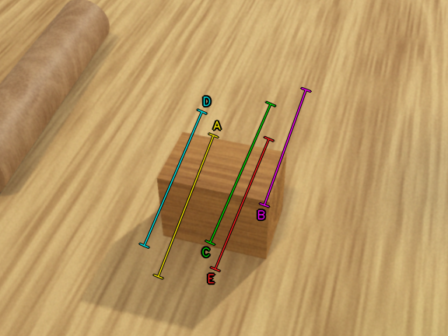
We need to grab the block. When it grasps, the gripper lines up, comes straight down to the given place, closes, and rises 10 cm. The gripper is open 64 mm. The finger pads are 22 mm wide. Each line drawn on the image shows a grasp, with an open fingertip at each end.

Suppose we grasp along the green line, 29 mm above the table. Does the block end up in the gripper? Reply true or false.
false
